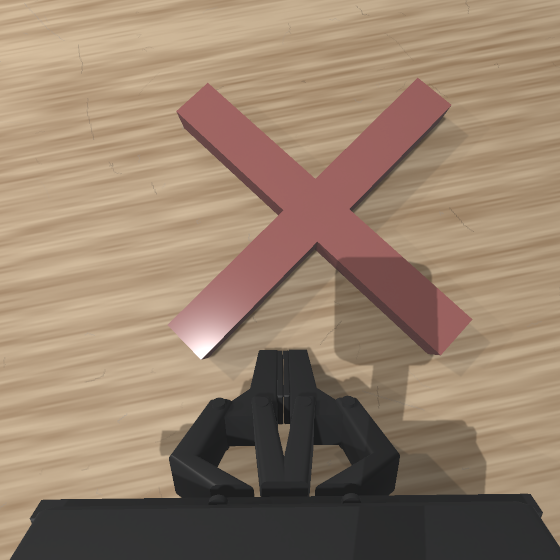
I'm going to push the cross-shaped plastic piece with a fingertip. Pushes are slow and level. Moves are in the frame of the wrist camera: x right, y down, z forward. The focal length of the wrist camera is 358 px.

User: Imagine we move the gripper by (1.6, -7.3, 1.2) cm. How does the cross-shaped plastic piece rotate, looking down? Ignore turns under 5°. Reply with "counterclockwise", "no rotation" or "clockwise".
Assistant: no rotation

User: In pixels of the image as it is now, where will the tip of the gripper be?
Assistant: (316, 204)

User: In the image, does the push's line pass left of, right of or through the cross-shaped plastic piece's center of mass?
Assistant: Through it
